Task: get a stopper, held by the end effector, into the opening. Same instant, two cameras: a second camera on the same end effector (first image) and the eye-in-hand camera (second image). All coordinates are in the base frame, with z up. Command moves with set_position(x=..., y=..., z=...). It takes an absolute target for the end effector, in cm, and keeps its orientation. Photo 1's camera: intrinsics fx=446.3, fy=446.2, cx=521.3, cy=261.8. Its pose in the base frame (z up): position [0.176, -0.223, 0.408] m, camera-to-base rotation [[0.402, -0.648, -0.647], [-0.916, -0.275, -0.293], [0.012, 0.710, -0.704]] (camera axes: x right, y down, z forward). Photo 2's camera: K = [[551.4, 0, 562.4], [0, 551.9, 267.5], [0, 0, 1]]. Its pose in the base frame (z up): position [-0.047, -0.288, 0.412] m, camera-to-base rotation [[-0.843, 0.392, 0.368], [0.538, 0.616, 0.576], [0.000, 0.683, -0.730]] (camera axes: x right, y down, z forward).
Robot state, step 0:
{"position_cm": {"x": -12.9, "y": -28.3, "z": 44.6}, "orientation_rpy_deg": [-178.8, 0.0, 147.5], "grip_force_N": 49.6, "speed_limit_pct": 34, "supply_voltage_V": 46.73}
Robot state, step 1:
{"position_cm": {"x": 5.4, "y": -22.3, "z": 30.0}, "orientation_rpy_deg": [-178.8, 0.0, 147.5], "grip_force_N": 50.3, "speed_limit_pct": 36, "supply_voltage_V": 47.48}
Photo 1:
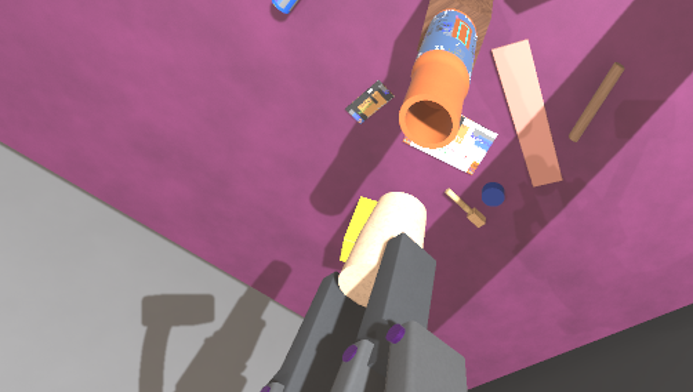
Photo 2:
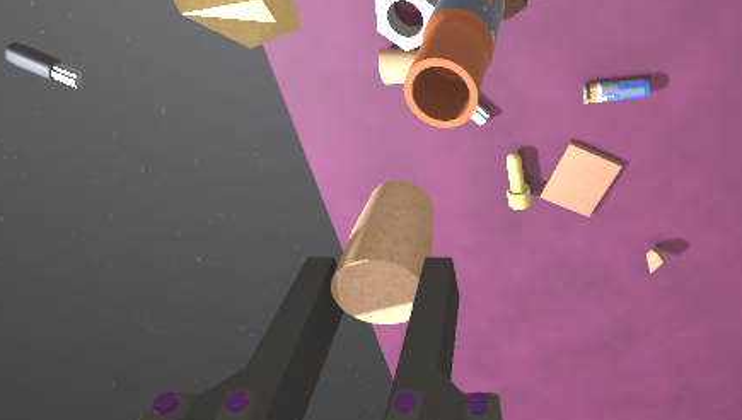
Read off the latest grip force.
50.3 N
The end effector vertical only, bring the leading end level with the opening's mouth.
set_position(x=5.4, y=-22.3, z=22.4)
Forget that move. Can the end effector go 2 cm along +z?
set_position(x=5.4, y=-22.3, z=32.0)
